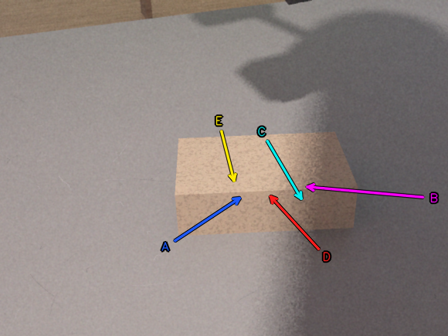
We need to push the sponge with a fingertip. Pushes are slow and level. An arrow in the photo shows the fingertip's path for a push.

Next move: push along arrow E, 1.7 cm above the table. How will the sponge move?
It slides, and turns counterclockwise by about 35° (seen from above).
